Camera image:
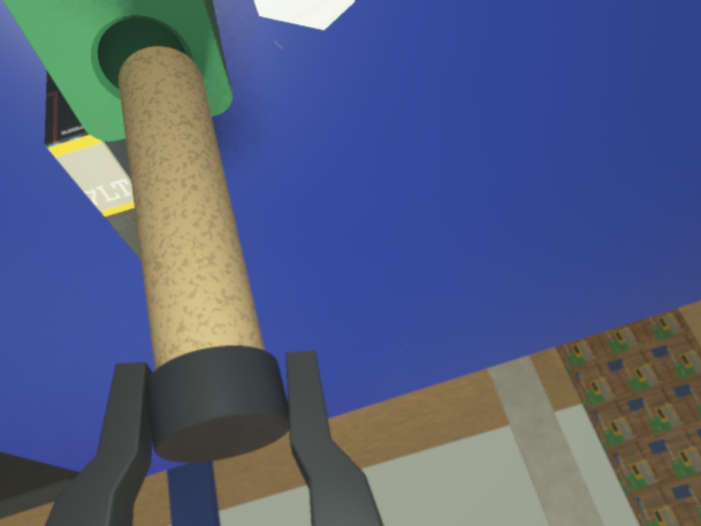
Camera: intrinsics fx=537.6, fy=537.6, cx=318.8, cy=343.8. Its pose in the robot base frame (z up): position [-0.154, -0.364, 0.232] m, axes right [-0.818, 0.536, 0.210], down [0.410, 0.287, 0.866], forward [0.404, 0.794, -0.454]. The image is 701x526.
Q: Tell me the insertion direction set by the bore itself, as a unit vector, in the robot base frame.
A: [0.00, 0.00, -1.00]
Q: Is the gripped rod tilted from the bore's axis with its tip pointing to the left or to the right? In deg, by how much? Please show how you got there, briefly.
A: Tip at [161, 85]
50 mm back along its center line: [182, 199]
If it were straight, that would be at [175, 196]
The difference has a component of 7.0 px to the right
At about 3.52 px/mm, that's 7.0 / 3.52 = 2.0 mm
Its tail end leans asin(2.0 / 50) = 2° that way, so its tip points to the left
Final answer: Left, 2°
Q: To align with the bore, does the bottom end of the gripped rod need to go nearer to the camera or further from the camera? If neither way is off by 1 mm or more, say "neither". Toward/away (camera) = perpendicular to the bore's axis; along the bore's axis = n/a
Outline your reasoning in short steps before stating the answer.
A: Tip at [161, 85], bore at [143, 64]
Gap along the axis ≈ 2.2 mm
Pushed straight in, it lands at [161, 81]
Its miss has a component of 16.1 px further from the camera
Scale that way ≈ 2.81 px/mm
Offset = 16.1 / 2.81 = 5.7 mm
Final answer: Nearer
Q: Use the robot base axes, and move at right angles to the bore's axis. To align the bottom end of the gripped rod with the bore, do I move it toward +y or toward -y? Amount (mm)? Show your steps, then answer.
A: Move to the right ≈ -5.0 mm, along [-0.73, 0.68, 0.00]
Move further from the camera ≈ -5.7 mm, along [0.68, 0.73, 0.00]
y: -5.0 × 0.68 + -5.7 × 0.73 = -7.6 mm
Final answer: -y, 7.6 mm
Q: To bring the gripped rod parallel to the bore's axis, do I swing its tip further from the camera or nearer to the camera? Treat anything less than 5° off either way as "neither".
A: neither
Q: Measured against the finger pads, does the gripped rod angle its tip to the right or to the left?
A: Left
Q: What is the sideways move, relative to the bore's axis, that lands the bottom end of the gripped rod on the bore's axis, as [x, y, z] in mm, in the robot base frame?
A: [-0.3, -7.6, 0.0]
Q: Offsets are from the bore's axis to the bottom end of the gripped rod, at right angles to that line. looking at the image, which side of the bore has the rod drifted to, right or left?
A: right
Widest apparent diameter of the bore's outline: 92 px
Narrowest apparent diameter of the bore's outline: 77 px
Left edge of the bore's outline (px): [98, 63]
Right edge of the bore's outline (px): [187, 65]
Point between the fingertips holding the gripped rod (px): [219, 366]
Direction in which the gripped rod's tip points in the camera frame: [-0.24, -0.87, 0.43]
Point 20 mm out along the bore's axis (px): [148, 105]
